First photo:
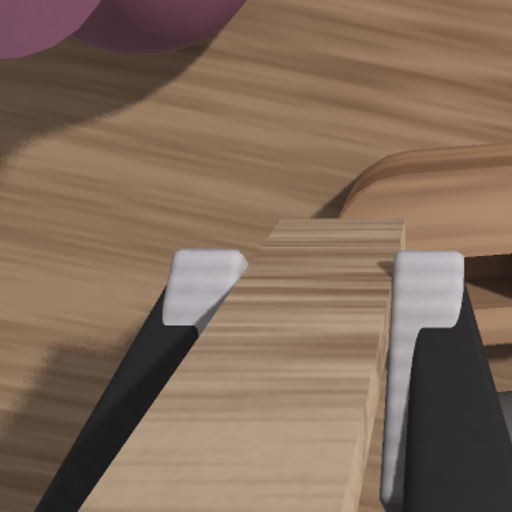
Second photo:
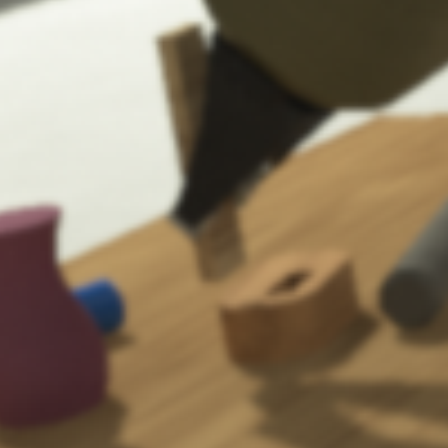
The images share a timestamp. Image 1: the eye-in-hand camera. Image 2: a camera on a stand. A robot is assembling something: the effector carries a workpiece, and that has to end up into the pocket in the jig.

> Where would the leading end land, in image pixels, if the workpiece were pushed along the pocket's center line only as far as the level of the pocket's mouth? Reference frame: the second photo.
x=230, y=304
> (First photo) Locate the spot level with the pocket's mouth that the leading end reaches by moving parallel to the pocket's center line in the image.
x=352, y=218
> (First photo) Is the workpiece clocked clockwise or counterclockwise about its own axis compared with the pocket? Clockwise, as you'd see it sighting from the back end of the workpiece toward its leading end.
clockwise
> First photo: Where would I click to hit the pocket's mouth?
x=460, y=284
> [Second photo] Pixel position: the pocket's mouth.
x=290, y=282
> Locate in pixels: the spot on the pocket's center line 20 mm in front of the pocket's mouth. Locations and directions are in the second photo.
x=276, y=206
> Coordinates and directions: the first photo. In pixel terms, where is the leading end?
x=343, y=237
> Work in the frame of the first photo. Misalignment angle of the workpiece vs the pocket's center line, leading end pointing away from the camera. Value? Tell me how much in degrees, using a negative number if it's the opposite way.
+1
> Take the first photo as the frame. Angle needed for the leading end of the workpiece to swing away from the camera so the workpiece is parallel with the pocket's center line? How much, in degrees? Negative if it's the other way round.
-1
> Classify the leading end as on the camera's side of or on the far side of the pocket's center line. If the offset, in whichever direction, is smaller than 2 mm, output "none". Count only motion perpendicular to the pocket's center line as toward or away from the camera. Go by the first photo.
camera's side
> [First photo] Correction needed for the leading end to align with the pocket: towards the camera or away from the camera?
away
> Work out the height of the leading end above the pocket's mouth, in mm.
8.0
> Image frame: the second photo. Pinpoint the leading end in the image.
x=224, y=273
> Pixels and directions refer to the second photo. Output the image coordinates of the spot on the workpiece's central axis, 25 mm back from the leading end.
x=206, y=175
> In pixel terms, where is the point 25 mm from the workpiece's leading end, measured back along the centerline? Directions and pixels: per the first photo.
x=310, y=316
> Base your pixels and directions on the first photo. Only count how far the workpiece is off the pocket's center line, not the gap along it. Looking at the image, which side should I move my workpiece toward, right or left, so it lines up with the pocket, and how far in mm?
Right, 16.6 mm
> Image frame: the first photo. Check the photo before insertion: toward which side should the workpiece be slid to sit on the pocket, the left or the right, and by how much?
The right, 16.6 mm
